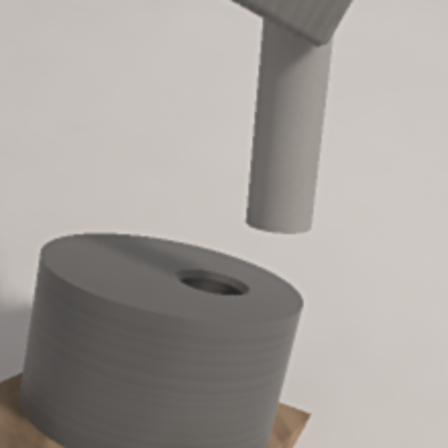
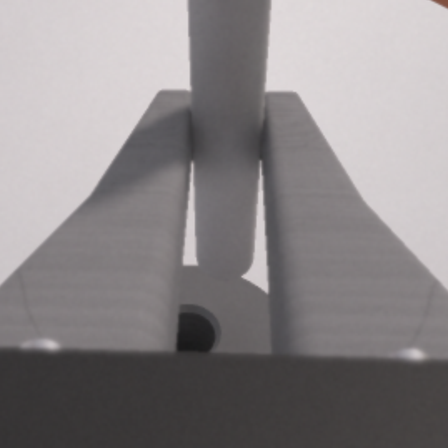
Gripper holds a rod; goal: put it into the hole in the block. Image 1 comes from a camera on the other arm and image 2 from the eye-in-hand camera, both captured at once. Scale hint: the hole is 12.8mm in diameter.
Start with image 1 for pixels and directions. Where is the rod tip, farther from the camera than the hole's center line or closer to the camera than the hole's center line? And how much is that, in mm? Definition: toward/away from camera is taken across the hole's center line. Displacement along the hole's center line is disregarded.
Closer, 7.6 mm

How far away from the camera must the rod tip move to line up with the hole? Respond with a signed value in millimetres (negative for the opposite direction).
7.6

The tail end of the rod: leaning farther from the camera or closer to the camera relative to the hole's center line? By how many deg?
Closer, 3°
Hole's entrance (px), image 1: (212, 282)
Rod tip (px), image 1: (278, 224)
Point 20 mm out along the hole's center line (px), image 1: (233, 184)
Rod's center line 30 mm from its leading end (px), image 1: (295, 57)
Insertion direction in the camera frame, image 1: [-0.21, 0.93, 0.31]
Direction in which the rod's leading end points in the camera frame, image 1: [-0.08, 0.93, 0.36]
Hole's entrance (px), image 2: (185, 333)
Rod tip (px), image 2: (224, 254)
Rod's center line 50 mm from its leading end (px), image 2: (227, 100)
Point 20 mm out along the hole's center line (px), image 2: (180, 277)
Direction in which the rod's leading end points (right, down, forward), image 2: [0.03, 0.60, 0.80]
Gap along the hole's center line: 15.9 mm
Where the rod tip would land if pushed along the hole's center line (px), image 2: (226, 299)
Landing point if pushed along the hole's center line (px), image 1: (259, 304)
